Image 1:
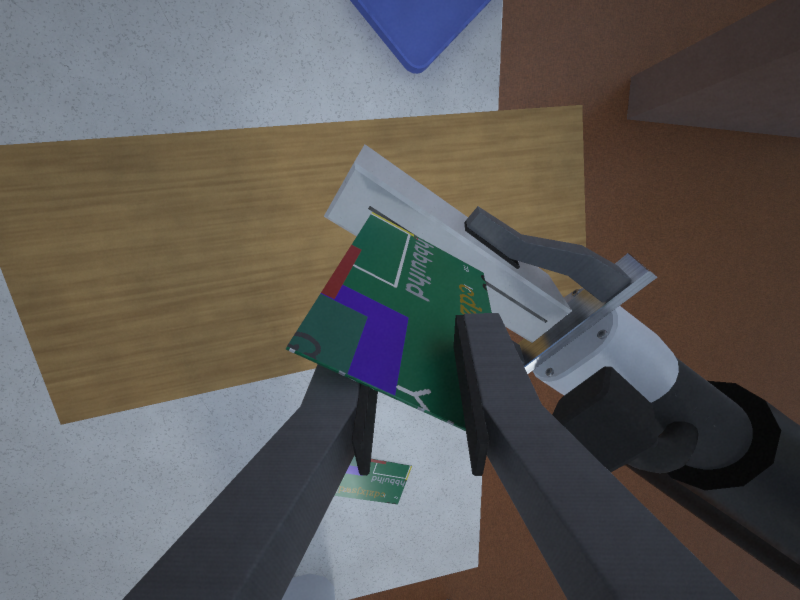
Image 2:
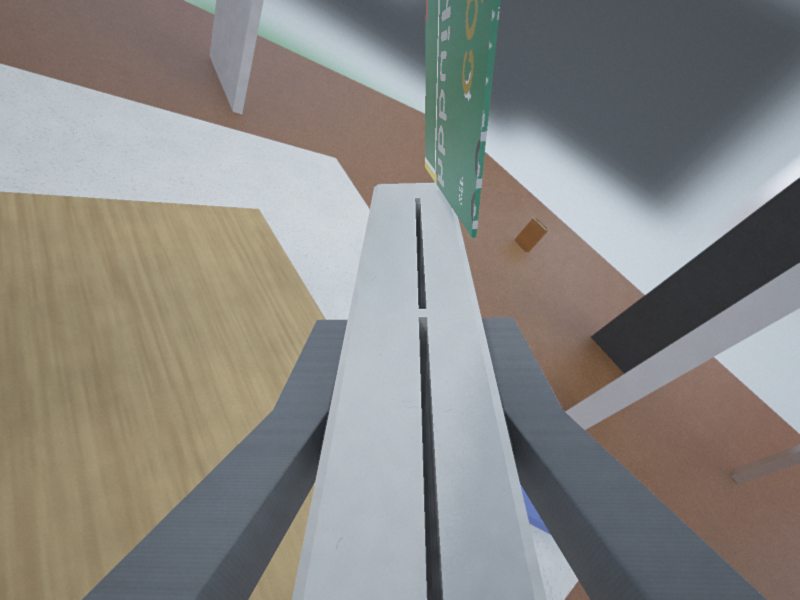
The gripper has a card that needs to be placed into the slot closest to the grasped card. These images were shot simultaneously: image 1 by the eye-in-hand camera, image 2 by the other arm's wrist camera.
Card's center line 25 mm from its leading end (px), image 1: [425, 270]
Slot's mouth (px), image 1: [419, 240]
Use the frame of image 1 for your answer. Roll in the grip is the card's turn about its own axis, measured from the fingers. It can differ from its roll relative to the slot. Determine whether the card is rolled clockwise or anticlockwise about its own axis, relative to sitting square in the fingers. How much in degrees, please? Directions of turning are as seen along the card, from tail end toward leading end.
30.0° clockwise
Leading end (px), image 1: [429, 243]
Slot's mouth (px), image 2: [419, 240]
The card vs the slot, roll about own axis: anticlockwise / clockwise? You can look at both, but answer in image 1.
Anticlockwise
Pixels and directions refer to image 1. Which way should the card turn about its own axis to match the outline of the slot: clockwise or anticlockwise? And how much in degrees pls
6.8° clockwise
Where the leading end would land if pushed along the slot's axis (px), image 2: [441, 241]
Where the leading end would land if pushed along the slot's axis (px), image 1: [427, 230]
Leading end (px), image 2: [443, 193]
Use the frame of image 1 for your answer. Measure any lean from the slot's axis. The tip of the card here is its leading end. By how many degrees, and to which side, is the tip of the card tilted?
4.9° to the right
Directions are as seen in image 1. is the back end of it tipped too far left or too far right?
left
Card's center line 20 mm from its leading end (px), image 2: [447, 97]
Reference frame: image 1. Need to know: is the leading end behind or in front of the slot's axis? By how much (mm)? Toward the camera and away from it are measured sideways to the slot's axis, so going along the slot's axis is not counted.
4.2 mm in front
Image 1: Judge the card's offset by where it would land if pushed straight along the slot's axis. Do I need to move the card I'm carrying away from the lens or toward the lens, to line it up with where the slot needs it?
I need to move it away from the lens.
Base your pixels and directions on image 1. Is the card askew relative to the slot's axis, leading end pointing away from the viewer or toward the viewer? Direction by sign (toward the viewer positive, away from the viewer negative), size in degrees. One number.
-4.1
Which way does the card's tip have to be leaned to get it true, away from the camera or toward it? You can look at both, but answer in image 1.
Toward
